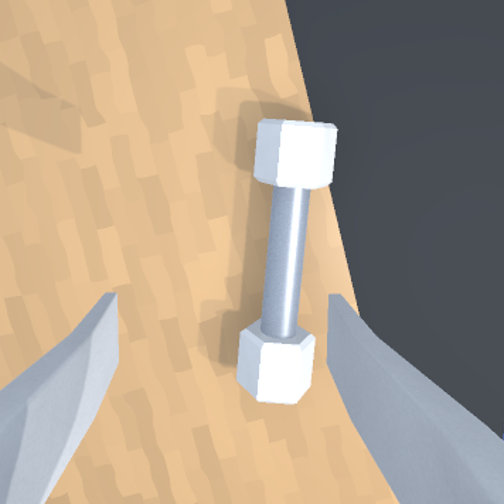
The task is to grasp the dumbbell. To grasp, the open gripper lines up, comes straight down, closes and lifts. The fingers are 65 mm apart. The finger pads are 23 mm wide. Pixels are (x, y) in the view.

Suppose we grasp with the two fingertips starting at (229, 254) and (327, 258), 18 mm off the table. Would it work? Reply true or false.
true
